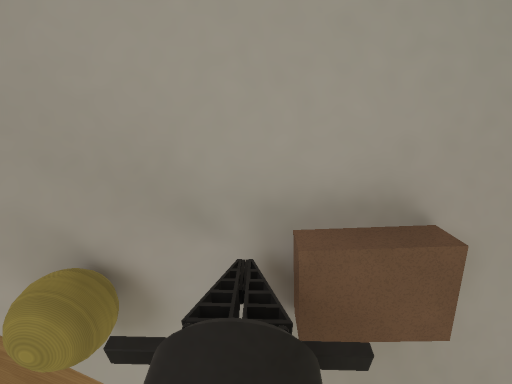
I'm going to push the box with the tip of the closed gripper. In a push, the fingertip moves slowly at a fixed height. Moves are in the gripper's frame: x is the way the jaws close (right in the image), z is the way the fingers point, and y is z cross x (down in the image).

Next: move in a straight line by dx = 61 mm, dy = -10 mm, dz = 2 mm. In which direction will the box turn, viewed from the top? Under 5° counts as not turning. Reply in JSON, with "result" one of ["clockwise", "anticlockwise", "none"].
{"result": "clockwise"}

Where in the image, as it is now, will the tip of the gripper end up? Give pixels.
[355, 252]

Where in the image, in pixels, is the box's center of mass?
[368, 283]

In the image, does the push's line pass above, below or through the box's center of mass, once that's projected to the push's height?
Above it

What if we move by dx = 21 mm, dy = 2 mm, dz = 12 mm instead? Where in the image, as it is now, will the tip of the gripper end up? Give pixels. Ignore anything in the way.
[280, 253]
